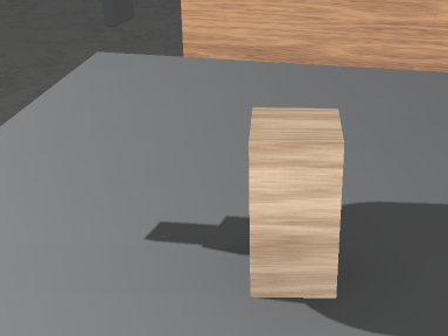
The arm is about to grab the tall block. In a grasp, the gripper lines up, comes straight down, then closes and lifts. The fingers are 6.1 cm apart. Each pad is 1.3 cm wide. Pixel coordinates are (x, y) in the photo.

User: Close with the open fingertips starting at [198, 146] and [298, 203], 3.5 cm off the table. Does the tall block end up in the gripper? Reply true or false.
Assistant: false
